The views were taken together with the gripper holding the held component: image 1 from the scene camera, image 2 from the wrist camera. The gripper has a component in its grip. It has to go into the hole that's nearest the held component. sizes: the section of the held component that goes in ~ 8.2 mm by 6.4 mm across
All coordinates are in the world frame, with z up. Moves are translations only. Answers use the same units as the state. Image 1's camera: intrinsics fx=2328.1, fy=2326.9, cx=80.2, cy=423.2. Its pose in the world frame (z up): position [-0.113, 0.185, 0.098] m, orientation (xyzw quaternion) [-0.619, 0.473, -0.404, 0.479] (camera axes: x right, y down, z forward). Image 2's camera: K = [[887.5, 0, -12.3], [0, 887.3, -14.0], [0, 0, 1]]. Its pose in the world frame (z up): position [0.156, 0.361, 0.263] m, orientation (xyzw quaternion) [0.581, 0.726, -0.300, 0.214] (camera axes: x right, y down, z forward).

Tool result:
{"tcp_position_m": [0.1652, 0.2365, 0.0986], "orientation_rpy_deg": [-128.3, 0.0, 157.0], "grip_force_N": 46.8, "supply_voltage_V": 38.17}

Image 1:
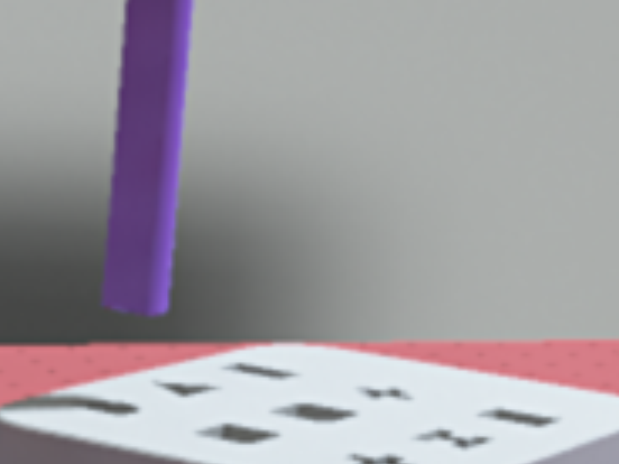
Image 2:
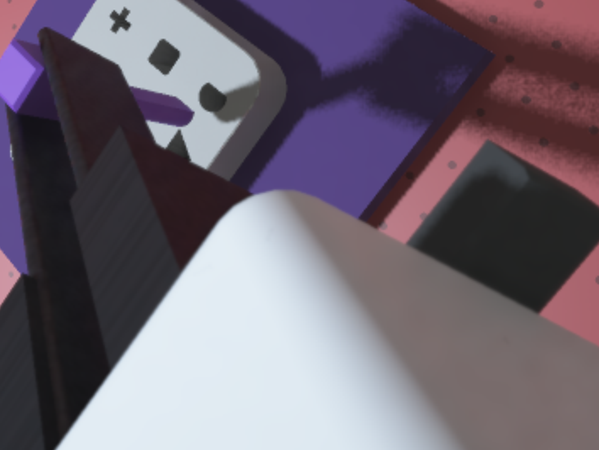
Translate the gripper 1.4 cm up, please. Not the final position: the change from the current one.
[0.0000, 0.0000, 0.0140]
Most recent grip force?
46.8 N
